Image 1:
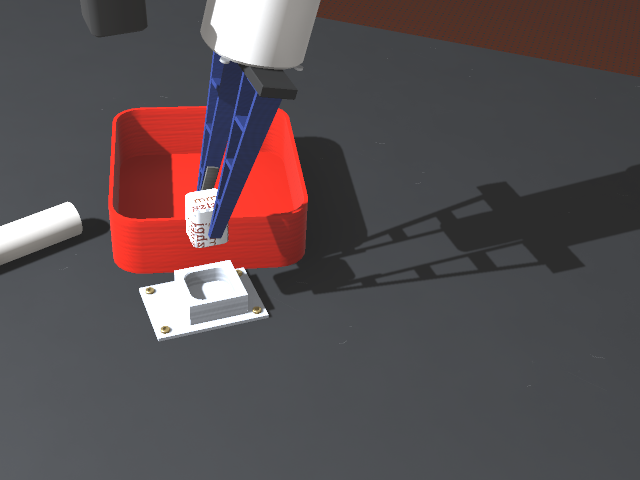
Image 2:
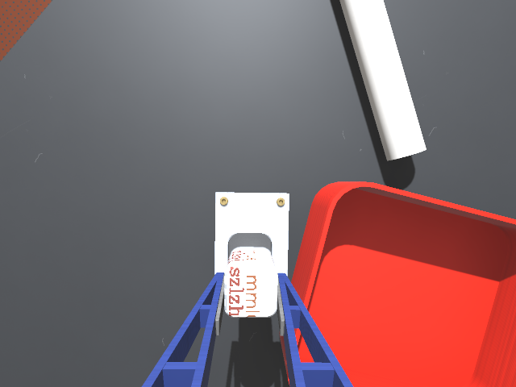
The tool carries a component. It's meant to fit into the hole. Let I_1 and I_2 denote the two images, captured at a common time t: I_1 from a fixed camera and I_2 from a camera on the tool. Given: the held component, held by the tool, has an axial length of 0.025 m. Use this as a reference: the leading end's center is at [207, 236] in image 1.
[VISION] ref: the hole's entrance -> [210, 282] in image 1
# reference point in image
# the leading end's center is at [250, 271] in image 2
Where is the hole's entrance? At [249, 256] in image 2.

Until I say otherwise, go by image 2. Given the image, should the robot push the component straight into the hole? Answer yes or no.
Yes. It's lined up and straight, so slide it straight in.
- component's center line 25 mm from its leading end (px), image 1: [206, 200]
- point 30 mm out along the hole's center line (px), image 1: [209, 241]
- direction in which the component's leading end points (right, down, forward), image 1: [-0.05, 0.81, 0.59]
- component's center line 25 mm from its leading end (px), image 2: [251, 292]
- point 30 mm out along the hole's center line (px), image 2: [249, 272]
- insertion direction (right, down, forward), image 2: [-0.03, -0.04, 1.00]
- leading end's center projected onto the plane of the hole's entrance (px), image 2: [250, 253]
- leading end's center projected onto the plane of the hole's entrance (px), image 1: [208, 282]

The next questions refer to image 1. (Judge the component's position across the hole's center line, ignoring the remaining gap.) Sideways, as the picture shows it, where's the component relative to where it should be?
Too far left

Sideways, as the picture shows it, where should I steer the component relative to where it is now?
Further right
